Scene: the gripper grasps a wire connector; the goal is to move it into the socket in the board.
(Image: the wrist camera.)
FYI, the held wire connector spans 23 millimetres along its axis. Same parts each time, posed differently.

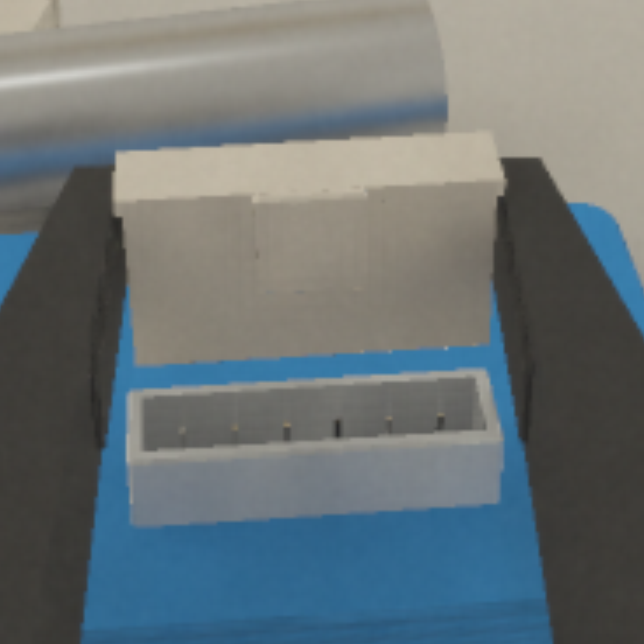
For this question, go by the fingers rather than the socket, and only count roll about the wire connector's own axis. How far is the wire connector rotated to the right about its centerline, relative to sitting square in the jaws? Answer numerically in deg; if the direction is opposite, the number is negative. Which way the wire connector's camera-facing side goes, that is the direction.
3.6
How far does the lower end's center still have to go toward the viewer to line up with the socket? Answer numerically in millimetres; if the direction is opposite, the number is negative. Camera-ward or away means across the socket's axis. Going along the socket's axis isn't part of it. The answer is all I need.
0.0
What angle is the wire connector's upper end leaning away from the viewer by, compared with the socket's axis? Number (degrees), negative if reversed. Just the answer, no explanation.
0.0
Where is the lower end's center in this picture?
(310, 332)
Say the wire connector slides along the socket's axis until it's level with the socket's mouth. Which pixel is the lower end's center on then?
(312, 413)
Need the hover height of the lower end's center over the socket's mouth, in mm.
12.2 mm

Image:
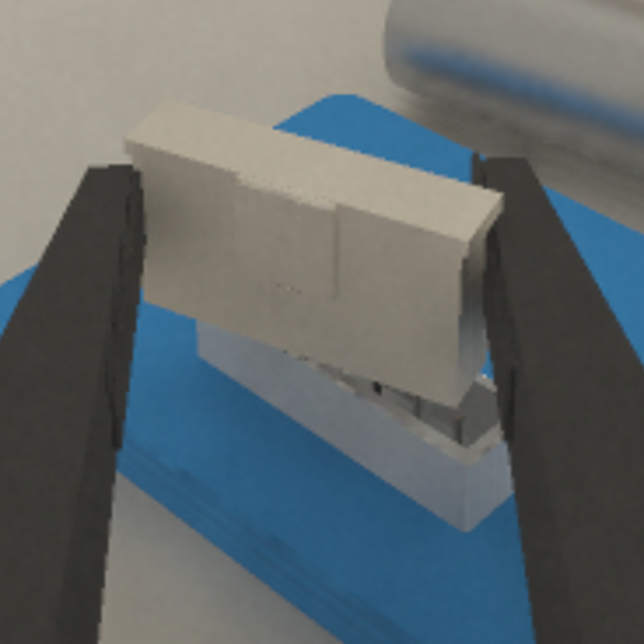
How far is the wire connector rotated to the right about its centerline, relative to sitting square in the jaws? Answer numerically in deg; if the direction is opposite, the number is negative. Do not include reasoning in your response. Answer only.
-28.5
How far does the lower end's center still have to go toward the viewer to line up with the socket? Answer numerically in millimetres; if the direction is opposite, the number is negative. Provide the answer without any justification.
-2.6
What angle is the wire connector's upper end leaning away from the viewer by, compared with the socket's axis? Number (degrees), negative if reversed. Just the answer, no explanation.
0.0
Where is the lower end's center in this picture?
(310, 332)
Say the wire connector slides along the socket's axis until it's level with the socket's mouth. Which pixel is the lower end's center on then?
(311, 359)
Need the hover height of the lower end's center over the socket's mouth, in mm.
4.1 mm

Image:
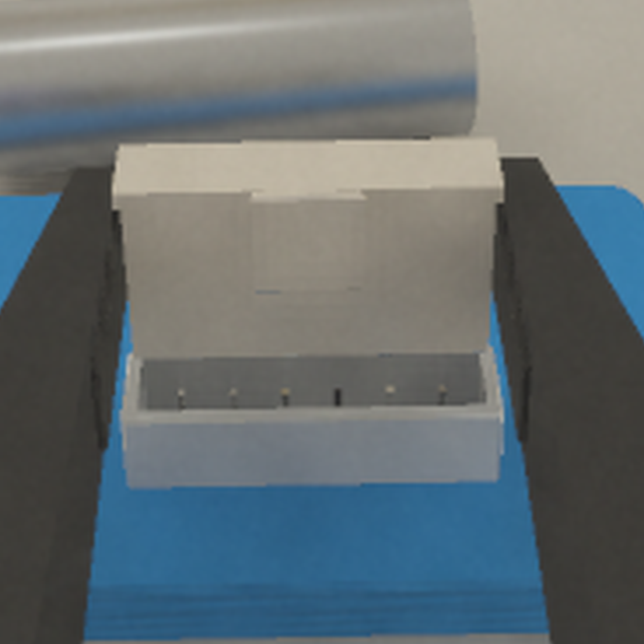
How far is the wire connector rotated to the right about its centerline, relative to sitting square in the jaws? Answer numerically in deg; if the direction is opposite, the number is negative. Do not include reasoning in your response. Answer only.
0.0
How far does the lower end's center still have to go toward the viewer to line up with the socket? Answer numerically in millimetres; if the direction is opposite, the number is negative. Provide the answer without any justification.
0.0
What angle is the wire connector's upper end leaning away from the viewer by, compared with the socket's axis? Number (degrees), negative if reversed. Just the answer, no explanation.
0.0
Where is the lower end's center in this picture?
(310, 332)
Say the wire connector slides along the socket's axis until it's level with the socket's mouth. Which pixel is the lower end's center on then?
(311, 380)
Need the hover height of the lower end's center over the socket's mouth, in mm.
7.2 mm

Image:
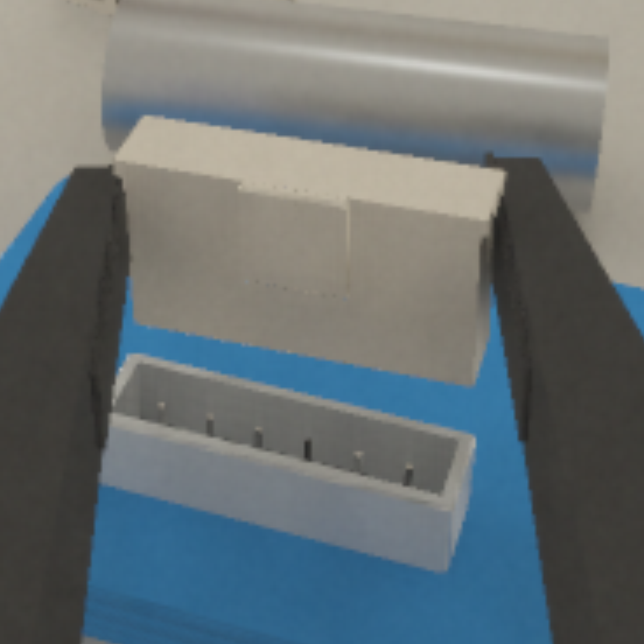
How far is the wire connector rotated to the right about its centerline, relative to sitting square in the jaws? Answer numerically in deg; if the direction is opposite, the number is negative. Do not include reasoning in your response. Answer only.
-17.3
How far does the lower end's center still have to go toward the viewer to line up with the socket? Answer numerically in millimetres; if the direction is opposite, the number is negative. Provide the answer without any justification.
2.4
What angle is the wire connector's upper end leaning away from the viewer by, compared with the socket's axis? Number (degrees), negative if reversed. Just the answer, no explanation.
0.7
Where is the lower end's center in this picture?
(310, 332)
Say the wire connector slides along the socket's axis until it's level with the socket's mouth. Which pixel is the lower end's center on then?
(307, 411)
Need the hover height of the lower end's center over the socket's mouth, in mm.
12.1 mm

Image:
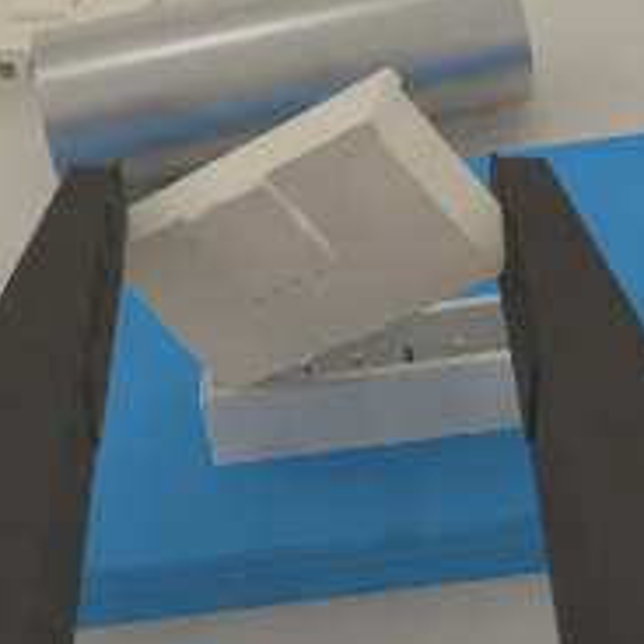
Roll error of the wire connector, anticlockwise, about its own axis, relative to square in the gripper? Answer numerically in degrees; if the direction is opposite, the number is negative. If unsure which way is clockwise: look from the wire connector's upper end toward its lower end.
-20.4
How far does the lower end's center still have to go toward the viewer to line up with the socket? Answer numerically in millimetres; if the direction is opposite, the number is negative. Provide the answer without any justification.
-7.3
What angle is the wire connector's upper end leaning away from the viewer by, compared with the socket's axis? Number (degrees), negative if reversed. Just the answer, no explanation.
8.6
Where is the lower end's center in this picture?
(368, 312)
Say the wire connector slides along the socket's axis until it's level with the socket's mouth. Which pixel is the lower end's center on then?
(381, 383)
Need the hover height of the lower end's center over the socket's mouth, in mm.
10.2 mm
